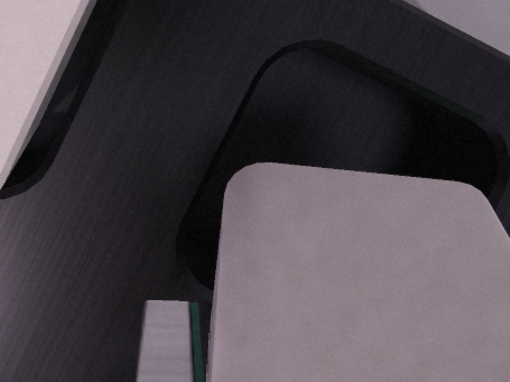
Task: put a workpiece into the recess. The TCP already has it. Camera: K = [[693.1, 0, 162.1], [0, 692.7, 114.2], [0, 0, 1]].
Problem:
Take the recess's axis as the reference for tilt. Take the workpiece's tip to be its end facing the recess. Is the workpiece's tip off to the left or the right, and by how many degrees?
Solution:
The right, 10°

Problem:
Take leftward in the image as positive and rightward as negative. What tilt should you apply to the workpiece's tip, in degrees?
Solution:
10°

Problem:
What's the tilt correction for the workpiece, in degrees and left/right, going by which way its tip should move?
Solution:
10° left

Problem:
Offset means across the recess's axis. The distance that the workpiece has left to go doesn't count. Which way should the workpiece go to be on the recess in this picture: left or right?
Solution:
right

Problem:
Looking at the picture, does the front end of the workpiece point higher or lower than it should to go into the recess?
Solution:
higher

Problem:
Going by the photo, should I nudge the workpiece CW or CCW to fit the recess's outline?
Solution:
Nudge it 23° CW.

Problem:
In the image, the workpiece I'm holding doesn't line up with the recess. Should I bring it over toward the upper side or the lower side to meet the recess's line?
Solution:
upper

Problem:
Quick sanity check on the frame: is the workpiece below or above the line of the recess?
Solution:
Below
